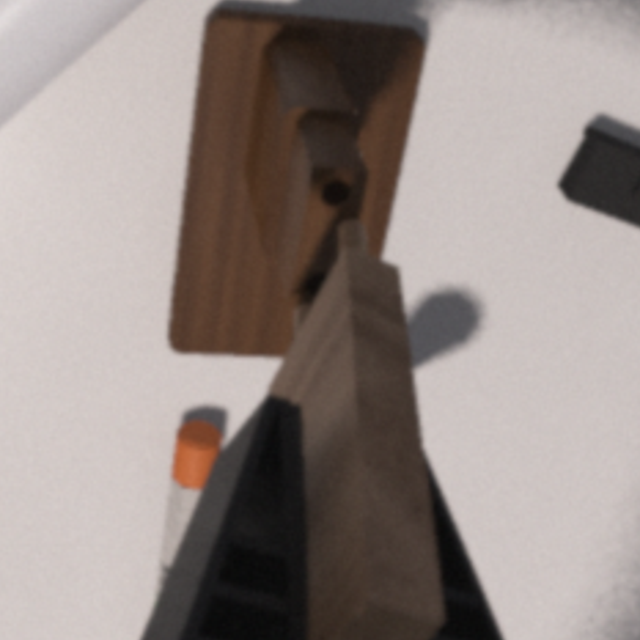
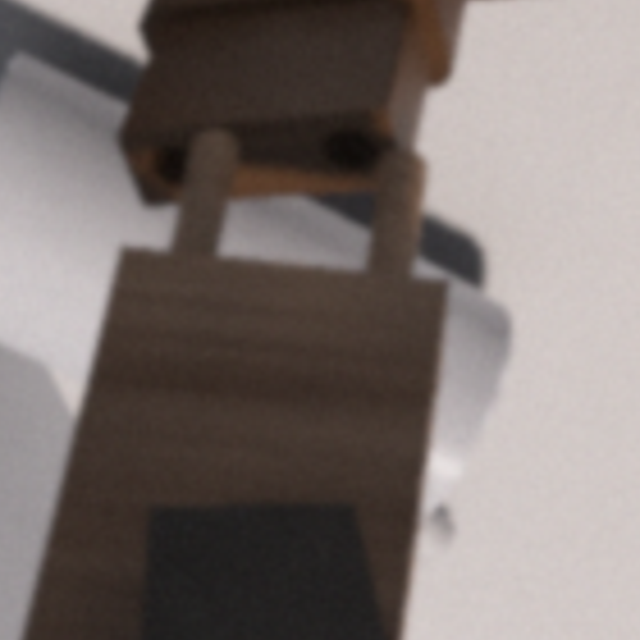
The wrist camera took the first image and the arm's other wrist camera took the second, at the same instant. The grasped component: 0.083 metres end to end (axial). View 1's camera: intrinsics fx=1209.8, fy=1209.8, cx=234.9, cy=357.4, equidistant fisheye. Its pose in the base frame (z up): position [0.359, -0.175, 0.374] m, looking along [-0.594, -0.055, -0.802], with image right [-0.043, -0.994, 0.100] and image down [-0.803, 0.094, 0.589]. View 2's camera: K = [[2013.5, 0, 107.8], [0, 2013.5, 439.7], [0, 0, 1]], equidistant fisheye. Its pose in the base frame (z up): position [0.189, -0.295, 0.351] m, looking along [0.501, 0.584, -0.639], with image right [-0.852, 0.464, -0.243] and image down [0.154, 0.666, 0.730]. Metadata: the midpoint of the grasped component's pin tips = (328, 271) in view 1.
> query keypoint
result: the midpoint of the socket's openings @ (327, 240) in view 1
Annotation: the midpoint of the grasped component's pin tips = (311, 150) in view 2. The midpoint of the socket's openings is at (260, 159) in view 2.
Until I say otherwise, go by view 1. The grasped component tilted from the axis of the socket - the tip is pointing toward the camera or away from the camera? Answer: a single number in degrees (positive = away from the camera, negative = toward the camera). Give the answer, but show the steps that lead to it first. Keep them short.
Tip at (328, 271)
50 mm back along its center line: (337, 482)
If it were straight, that would be at (393, 486)
The difference has a component of 17.8 px toward the camera
At about 5.83 px/mm, that's 17.8 / 5.83 = 3.1 mm
Its rear end leans asin(3.1 / 50) = 4° that way, so its tip points away from the camera
Answer: 4
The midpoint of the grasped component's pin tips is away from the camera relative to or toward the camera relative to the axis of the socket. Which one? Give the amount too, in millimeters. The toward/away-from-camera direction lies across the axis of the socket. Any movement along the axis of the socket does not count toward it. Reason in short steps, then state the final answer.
View 1: tip at (328, 271), socket at (327, 240)
View 2: tip at (311, 150), socket at (260, 159)
Let g be the gap along the axis, d the offset away from view 1's camera, and s the offset to the right in view 1
s ≈ -1.2 mm
In view 1 it looks 4.7 mm out along the axis: 0.53 g + 0.85 d + 0.01 s = 4.7
In view 2 it looks -2.1 mm out along the axis: 0.66 g - 0.6 d - 0.45 s = -2.1
Solving: g = 0.7 mm, d = 5.1 mm
Answer: away, 5.1 mm
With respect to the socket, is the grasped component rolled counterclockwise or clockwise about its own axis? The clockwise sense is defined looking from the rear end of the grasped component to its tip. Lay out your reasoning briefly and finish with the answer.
Across its tip, its midline runs from (317, 267) to (340, 276)
Matched to the socket, that would run from (316, 270) to (341, 273)
So it's rolled about 16° clockwise
Answer: clockwise
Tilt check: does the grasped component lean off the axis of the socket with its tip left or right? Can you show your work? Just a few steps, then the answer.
Tip at (328, 271)
50 mm back along its center line: (337, 482)
If it were straight, that would be at (393, 486)
The difference has a component of 52.2 px left
At about 8.1 px/mm, that's 52.2 / 8.1 = 6.4 mm
Its rear end leans asin(6.4 / 50) = 7° that way, so its tip points right
Answer: right
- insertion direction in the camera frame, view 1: [-0.10, -0.59, 0.80]
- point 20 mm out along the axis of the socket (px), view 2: (214, 313)
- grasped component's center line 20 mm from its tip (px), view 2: (278, 329)
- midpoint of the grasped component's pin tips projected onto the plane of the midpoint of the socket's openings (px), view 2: (312, 146)
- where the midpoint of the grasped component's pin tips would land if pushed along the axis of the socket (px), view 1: (328, 269)
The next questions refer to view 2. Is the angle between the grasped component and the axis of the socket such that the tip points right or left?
left
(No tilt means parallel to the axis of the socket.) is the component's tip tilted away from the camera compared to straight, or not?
no
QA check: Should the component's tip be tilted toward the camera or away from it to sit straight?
The tip should be tilted 7° away from the camera.
